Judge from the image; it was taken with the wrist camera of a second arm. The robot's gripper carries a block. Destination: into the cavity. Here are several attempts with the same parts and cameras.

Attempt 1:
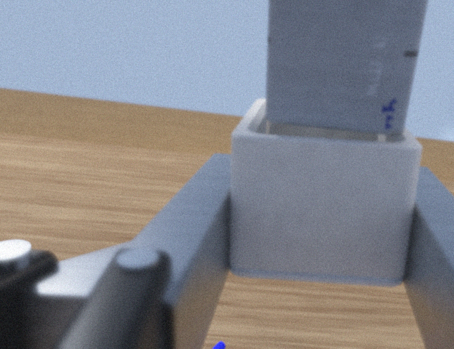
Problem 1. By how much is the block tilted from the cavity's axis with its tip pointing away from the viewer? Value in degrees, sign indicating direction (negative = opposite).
10

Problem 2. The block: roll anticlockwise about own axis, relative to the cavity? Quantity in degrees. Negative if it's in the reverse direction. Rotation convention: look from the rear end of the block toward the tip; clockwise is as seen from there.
-4

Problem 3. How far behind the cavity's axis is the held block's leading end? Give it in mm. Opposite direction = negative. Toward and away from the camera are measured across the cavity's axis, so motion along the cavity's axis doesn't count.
-1.9
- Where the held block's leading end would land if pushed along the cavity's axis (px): [335, 120]

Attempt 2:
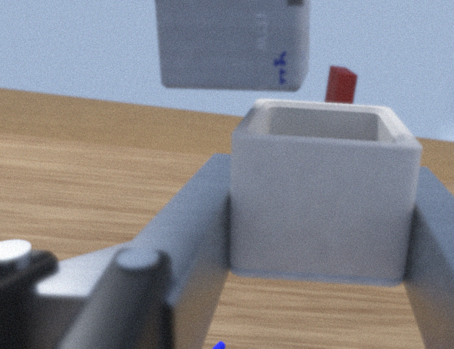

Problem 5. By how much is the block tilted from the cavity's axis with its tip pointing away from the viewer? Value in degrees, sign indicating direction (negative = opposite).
0

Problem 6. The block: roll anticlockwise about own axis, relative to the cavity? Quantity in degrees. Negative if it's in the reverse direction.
-2

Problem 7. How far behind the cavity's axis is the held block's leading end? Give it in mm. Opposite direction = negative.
-0.1
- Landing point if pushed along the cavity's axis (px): [244, 113]

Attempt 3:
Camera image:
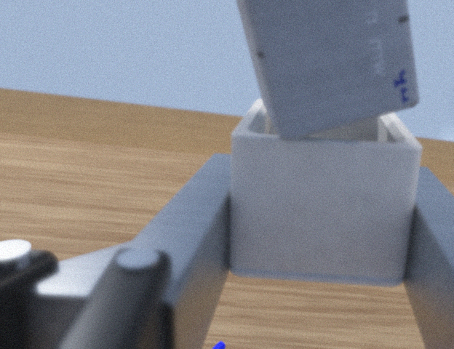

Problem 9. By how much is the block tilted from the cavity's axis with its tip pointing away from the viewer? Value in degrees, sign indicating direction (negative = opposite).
6

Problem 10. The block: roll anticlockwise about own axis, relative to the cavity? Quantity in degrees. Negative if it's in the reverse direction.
12

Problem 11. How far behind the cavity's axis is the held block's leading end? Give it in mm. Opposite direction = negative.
-6.0
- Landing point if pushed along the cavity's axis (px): [330, 124]

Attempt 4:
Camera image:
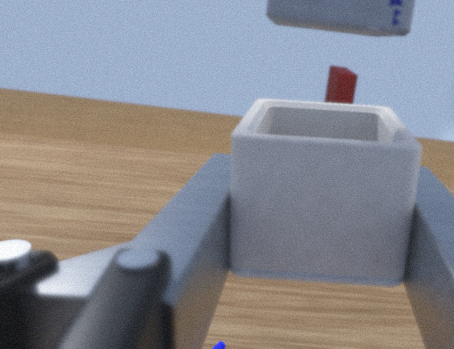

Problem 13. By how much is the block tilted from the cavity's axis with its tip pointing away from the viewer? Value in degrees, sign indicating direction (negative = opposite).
-3

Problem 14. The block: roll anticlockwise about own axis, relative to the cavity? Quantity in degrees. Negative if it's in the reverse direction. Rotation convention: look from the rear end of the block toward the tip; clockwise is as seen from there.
2

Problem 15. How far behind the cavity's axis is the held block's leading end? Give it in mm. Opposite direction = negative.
0.0
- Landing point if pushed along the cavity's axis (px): [325, 118]

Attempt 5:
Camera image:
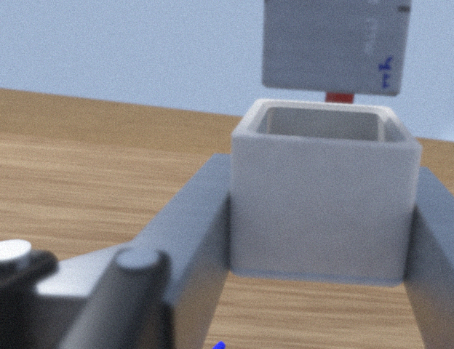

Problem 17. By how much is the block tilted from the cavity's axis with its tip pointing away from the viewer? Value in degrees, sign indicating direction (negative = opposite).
0

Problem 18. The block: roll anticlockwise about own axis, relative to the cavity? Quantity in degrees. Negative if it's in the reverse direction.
0

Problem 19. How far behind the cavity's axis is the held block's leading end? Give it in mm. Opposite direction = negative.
0.0
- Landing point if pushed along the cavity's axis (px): [325, 118]

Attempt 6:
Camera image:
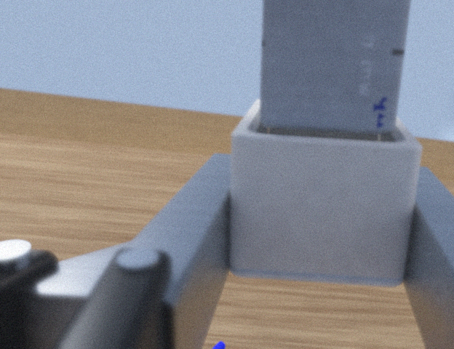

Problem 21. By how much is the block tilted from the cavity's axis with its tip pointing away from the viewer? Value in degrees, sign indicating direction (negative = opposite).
0

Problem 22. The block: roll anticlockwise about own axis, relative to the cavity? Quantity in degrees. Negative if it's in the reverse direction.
0

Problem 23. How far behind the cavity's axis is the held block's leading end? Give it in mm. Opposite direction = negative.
0.0
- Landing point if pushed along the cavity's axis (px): [325, 118]

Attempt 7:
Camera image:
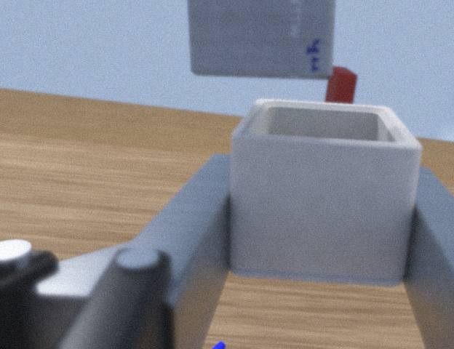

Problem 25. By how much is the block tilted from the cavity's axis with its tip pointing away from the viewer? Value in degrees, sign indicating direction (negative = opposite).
1

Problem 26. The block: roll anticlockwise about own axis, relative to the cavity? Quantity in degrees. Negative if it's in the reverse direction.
-1

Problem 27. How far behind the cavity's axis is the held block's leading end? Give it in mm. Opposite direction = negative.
-0.4
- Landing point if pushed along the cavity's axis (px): [267, 115]

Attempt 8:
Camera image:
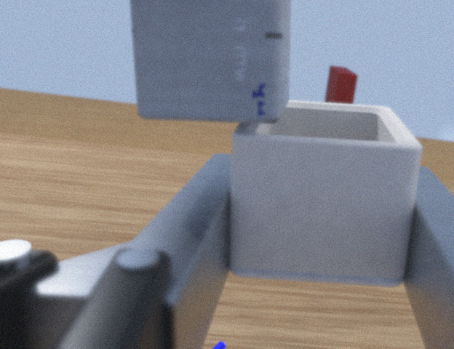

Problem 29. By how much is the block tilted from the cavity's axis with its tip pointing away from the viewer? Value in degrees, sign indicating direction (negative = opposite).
-3

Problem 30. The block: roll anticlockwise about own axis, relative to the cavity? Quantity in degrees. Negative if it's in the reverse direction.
0

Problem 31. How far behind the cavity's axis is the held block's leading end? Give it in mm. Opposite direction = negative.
-2.2
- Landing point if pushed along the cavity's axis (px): [224, 115]
